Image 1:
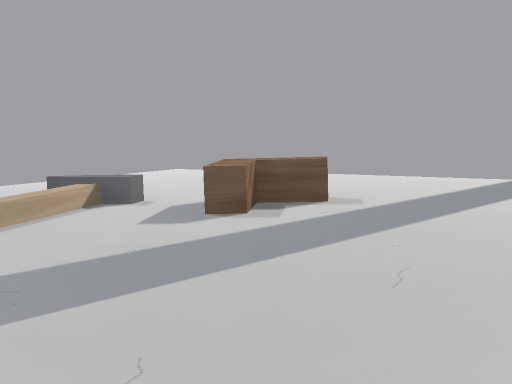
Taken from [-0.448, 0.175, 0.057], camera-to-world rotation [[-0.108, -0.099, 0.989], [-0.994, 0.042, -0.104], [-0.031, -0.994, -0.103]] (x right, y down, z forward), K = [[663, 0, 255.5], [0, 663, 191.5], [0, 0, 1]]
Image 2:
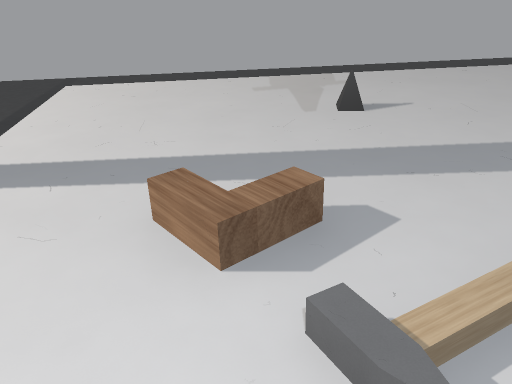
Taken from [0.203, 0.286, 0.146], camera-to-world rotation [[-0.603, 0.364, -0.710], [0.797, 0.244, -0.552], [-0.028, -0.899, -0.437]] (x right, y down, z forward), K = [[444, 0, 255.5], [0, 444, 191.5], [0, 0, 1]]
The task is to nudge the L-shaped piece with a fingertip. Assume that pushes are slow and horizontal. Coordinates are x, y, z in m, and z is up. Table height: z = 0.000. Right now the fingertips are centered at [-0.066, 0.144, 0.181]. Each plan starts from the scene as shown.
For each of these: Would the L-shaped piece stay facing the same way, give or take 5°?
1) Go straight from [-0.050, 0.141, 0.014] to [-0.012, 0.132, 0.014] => Yes
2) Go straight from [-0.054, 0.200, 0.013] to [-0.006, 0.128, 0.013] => No
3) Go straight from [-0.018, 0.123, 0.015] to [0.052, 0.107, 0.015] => No
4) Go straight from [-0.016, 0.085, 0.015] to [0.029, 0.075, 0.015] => No
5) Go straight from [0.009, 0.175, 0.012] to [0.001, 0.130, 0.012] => No
